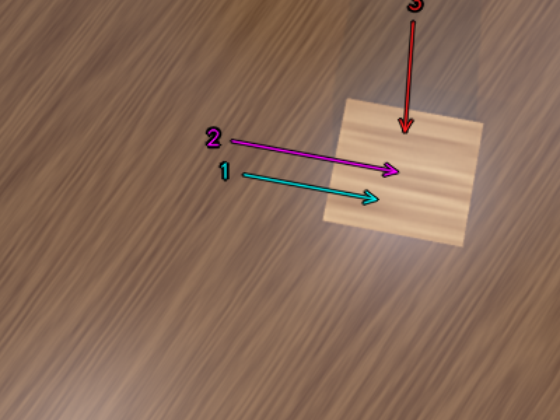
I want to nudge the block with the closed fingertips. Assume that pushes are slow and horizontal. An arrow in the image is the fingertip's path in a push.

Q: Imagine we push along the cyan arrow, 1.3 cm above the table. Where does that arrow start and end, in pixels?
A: From (244, 174) to (376, 199)

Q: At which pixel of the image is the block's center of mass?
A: (403, 172)

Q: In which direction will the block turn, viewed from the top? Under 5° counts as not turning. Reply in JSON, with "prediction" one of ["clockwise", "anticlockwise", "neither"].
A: {"prediction": "anticlockwise"}
